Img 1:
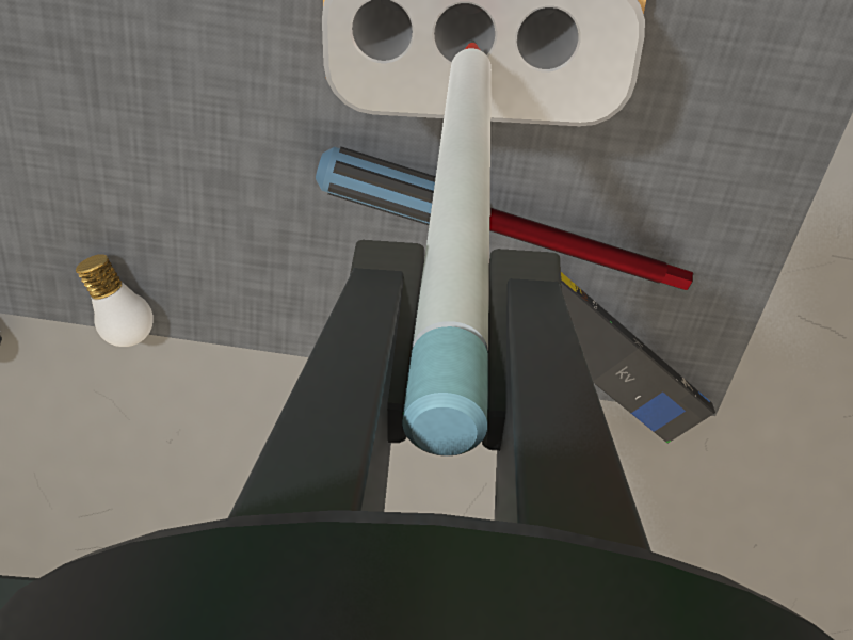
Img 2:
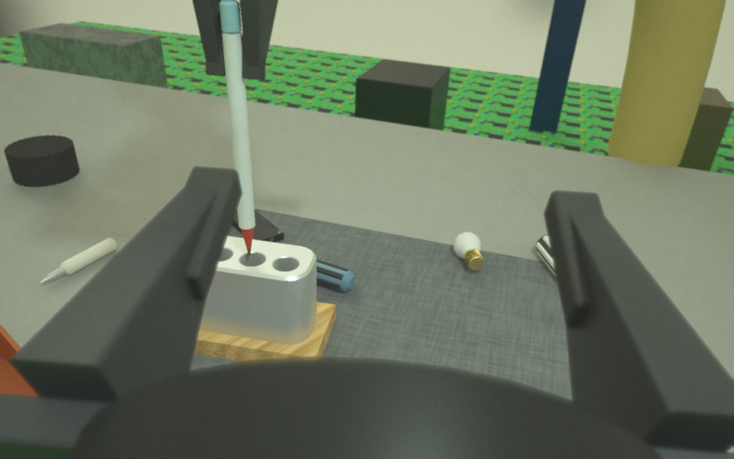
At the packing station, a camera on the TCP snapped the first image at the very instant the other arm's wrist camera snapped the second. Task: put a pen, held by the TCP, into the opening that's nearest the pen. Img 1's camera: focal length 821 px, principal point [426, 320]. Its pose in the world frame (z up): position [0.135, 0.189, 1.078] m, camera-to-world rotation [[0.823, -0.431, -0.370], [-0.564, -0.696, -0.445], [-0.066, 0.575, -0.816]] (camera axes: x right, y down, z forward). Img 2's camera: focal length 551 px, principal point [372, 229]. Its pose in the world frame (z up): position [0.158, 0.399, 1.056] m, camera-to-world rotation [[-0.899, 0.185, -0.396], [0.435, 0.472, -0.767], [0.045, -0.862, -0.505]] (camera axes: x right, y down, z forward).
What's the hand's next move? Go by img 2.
It's lined up and straight, so guide it straight in.
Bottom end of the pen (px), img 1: [472, 42]
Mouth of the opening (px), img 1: [464, 35]
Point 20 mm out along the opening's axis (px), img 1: [461, 63]
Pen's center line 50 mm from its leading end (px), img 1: [466, 124]
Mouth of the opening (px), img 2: [252, 259]
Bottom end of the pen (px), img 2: [249, 255]
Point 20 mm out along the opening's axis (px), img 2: [250, 227]
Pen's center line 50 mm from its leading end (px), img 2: [242, 172]
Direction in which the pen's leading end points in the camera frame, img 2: [-0.05, 0.86, 0.51]
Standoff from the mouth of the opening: 1.5 mm
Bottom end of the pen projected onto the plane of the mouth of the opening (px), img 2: [249, 257]
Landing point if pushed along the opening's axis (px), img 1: [473, 40]
